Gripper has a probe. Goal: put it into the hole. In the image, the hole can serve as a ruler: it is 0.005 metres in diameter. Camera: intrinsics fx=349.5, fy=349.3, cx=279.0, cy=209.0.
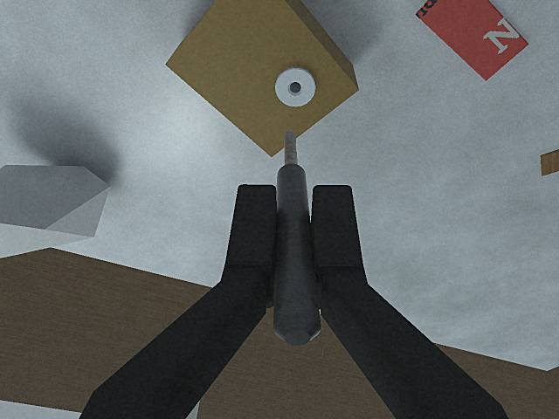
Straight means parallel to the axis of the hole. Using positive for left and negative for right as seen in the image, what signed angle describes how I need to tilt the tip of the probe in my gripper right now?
-2°

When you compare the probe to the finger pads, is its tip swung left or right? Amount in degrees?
left, 2°

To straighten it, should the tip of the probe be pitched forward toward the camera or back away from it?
The tip should be pitched forward toward the camera.

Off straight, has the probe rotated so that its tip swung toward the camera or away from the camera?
Away from the camera
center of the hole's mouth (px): [295, 88]
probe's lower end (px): [289, 130]
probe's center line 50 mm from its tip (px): [292, 211]
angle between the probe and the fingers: 10°
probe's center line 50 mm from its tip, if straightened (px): [284, 229]
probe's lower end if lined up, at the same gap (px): [293, 128]
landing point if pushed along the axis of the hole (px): [291, 90]
